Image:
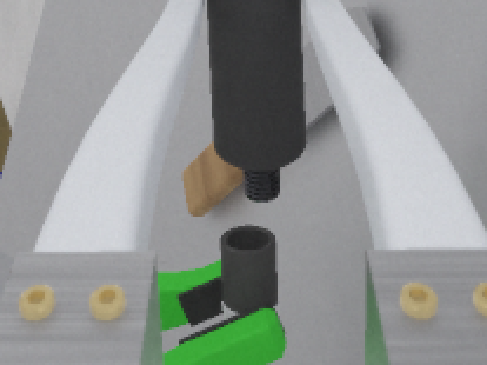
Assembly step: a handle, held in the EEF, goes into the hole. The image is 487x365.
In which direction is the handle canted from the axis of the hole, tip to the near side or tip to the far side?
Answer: far side

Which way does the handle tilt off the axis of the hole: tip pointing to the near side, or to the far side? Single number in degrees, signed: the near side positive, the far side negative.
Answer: -14

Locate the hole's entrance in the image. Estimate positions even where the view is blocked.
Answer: (247, 238)

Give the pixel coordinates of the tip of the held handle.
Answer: (262, 191)

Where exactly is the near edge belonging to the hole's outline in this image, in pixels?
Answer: (248, 249)

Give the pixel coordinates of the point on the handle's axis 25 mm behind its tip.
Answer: (258, 106)

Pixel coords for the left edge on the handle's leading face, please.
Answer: (243, 191)

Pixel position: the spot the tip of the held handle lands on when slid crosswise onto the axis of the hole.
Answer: (245, 190)

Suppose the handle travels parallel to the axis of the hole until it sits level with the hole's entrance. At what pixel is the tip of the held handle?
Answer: (263, 238)

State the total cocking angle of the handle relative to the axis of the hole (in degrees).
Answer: 14 degrees
